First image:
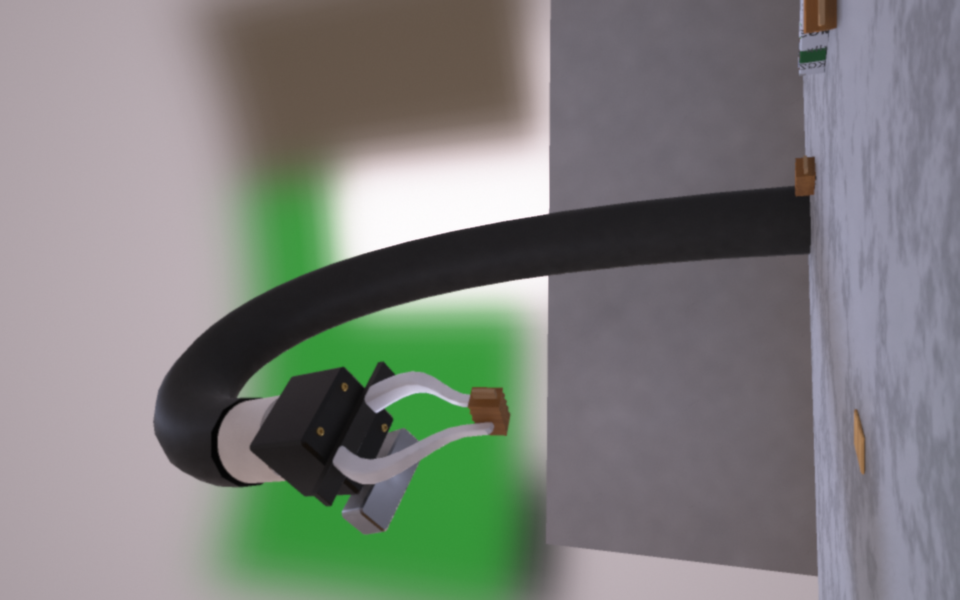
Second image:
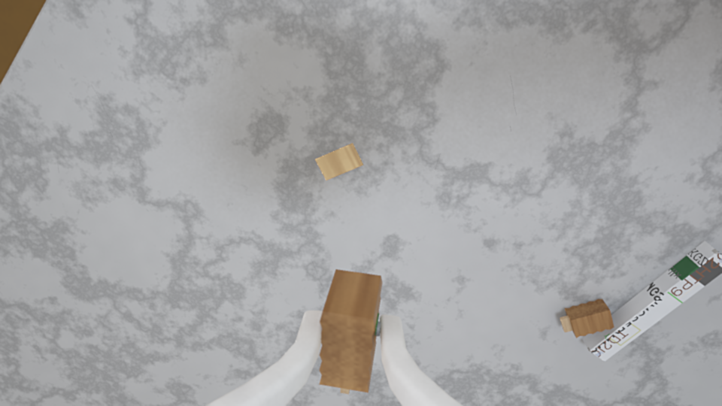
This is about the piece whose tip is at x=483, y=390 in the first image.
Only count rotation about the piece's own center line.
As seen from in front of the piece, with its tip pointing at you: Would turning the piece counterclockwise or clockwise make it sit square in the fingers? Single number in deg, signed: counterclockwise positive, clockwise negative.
-7
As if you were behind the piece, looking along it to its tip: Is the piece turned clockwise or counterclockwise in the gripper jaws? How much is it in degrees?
Clockwise, 7 deg
